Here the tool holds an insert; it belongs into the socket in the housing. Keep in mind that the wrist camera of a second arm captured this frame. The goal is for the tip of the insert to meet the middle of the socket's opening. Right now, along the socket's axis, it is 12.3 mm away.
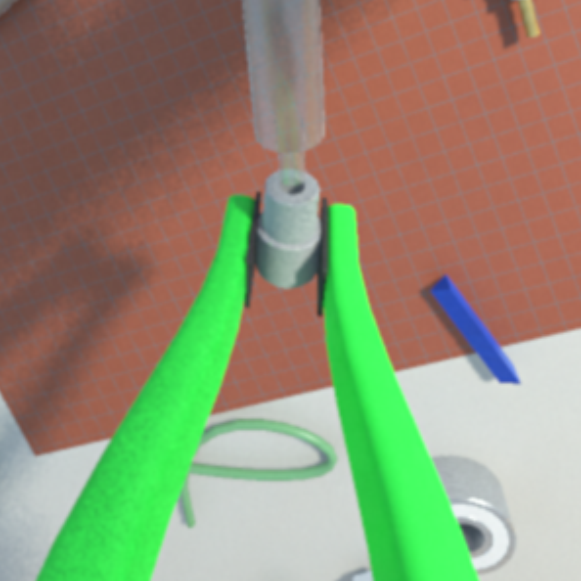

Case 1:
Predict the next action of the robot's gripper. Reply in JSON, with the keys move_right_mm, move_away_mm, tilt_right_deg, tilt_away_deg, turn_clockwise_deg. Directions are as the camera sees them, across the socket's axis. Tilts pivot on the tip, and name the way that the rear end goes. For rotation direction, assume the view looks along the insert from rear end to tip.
{"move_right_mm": 0.0, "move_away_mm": 12.3, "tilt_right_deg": 6, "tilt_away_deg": -1, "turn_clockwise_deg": 0}
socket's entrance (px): (292, 185)
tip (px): (292, 177)
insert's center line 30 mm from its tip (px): (283, 40)
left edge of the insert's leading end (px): (279, 177)
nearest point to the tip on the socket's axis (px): (295, 141)
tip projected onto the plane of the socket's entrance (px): (289, 224)
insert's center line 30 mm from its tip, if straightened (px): (302, 41)
